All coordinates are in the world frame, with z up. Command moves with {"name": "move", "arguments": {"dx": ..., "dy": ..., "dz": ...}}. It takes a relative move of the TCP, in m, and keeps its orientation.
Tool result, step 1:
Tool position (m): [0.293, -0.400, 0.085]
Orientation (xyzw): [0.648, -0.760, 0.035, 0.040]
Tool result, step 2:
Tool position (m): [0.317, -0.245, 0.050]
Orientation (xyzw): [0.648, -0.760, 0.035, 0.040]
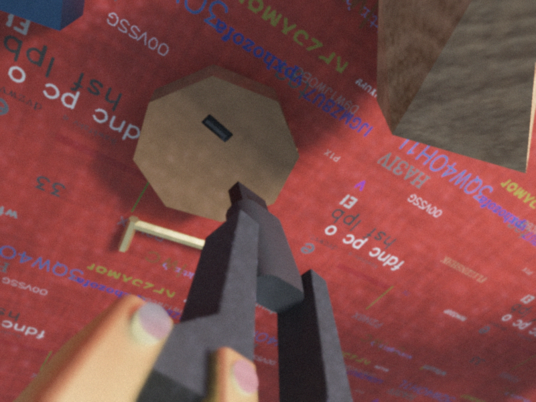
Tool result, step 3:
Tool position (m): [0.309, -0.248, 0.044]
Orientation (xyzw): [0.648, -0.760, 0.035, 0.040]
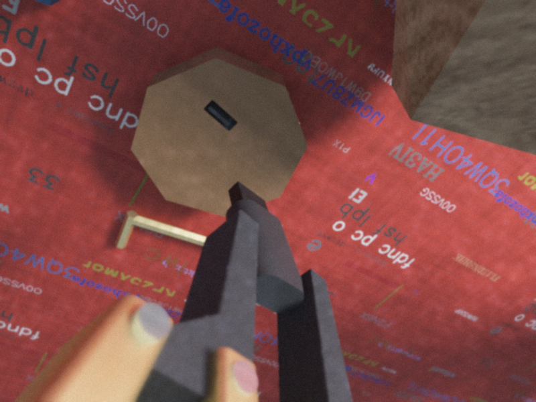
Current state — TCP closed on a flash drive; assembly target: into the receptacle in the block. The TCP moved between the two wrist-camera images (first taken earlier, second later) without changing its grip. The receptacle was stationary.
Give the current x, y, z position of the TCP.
[0.309, -0.248, 0.044]
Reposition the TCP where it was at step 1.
{"name": "move", "arguments": {"dx": -0.016, "dy": -0.152, "dz": 0.041}}
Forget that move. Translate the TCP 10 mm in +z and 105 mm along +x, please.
{"name": "move", "arguments": {"dx": 0.105, "dy": 0.000, "dz": 0.010}}
